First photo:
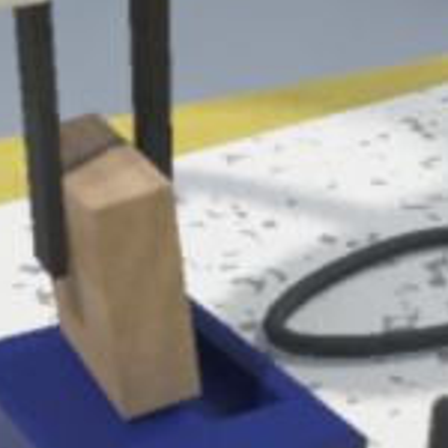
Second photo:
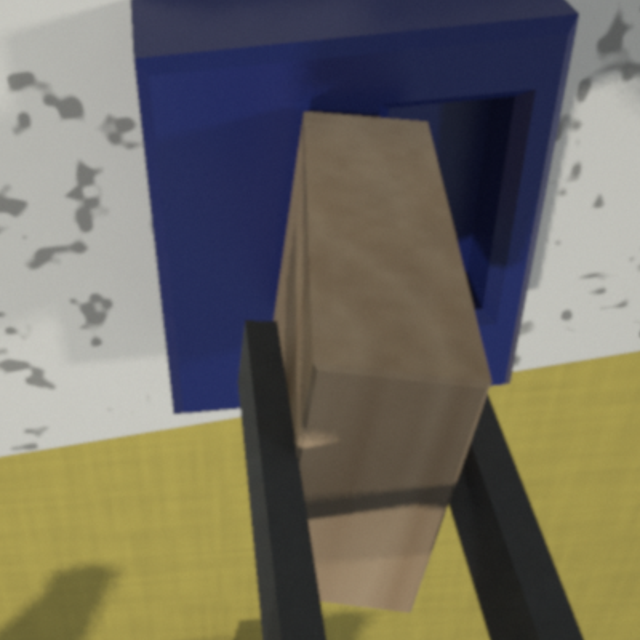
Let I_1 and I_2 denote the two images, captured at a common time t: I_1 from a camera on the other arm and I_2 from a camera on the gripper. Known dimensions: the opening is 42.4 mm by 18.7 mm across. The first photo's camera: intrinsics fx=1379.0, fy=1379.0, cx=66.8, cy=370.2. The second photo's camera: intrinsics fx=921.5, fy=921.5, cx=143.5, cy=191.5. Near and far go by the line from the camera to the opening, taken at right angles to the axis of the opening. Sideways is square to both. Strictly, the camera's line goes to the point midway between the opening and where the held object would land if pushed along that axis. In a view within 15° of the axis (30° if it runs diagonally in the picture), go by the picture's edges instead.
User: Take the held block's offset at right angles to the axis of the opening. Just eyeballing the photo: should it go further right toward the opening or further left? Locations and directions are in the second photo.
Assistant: It should go further right.
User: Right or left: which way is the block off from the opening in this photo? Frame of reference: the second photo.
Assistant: It's off to the left.
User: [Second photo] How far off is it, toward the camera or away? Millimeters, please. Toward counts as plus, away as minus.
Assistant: +9.2 mm
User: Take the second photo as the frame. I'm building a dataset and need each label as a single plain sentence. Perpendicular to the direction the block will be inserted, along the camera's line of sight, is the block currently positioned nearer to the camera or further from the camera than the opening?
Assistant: It is positioned nearer to the camera.
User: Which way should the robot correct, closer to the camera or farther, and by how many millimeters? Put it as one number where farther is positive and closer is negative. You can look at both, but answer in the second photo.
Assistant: +9.2 mm
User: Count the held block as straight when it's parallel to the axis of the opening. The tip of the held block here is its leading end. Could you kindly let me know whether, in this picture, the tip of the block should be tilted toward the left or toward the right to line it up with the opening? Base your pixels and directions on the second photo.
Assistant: The tip should be tilted toward the left.
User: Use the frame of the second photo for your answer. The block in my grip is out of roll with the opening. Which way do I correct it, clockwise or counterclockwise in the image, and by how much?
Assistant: Counterclockwise, by 7°.
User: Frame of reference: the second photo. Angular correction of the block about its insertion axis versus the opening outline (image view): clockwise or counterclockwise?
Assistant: counterclockwise
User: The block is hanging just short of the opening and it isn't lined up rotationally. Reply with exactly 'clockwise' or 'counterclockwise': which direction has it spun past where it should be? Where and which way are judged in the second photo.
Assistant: clockwise
